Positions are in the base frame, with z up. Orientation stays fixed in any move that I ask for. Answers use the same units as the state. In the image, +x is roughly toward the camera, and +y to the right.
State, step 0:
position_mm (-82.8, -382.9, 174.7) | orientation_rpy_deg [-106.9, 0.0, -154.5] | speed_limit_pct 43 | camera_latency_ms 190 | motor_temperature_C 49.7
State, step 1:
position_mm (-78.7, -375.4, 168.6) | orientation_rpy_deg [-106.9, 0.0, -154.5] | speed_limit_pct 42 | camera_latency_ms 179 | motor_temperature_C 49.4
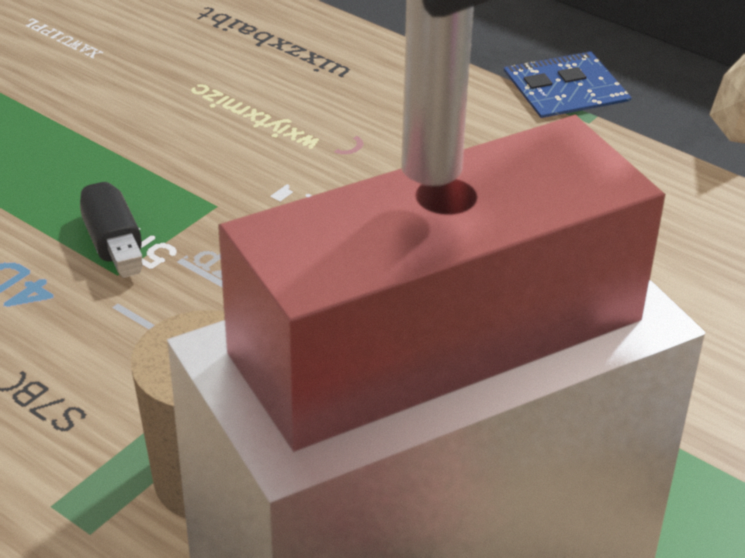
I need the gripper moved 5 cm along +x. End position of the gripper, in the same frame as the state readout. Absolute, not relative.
(-28.7, -375.4, 168.6)
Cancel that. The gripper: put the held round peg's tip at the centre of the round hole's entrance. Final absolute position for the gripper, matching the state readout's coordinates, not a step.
(-81.5, -372.0, 160.4)
